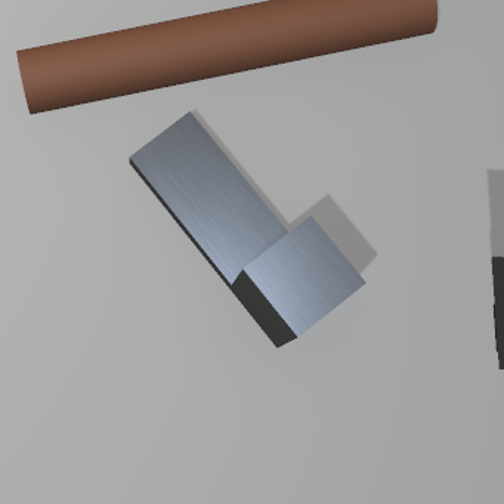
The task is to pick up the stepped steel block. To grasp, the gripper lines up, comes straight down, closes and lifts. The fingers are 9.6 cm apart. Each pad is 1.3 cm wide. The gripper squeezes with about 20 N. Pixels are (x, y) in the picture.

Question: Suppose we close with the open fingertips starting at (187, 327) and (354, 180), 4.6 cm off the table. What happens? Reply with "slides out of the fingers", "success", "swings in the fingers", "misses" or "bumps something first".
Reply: success
